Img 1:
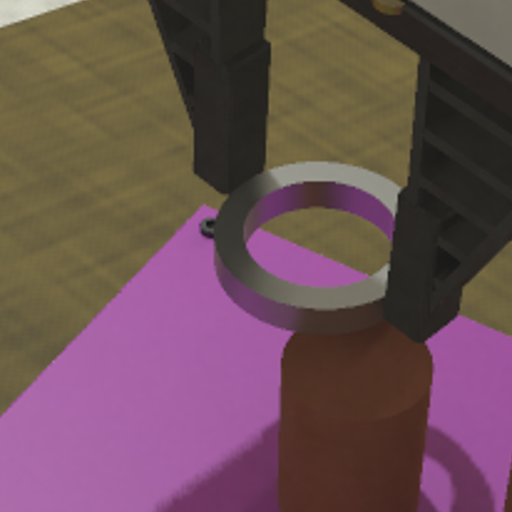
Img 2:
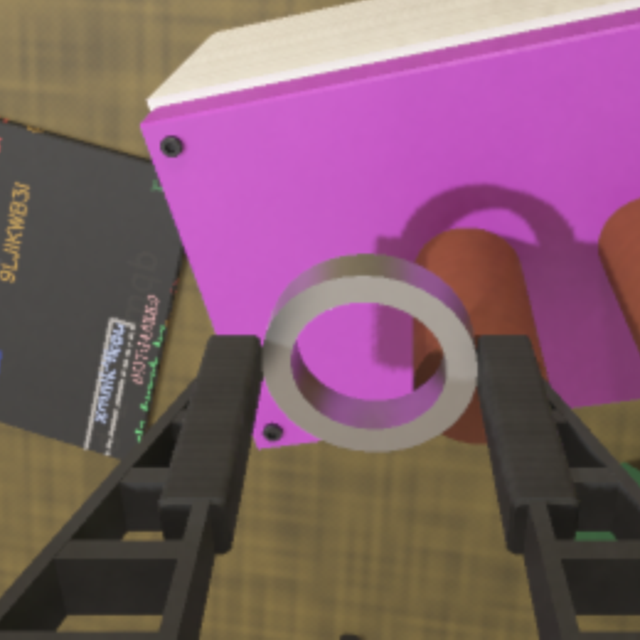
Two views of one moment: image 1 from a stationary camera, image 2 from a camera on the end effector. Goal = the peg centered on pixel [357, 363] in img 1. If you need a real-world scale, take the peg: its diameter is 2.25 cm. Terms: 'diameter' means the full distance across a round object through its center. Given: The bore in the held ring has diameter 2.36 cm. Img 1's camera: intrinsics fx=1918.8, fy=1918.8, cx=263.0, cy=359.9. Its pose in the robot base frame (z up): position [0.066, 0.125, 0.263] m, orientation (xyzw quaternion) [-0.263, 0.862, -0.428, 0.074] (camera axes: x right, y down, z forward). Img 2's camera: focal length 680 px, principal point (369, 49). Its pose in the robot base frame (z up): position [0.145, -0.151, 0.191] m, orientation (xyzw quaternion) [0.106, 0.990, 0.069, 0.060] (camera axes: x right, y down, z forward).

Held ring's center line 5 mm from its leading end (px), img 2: (368, 364)
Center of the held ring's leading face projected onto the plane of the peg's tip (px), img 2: (371, 333)
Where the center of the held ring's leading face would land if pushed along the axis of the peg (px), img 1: (319, 268)
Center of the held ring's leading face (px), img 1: (319, 259)

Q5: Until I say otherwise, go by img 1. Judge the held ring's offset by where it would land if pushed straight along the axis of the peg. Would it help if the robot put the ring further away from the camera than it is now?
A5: No

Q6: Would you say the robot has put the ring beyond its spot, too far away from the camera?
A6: Yes
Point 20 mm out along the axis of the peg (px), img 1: (364, 266)
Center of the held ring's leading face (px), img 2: (370, 341)
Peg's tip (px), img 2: (480, 391)
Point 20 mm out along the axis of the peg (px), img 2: (493, 506)
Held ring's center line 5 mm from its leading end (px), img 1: (321, 235)
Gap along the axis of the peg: 1.8 mm

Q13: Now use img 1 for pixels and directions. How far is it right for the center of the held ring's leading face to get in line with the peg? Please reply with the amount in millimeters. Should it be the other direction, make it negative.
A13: 6.5

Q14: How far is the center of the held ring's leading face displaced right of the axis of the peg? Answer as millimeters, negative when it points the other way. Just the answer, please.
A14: -6.5

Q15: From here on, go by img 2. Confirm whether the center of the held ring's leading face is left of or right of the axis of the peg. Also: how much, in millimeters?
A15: 17.5 mm left

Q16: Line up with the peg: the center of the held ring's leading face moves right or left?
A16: Right
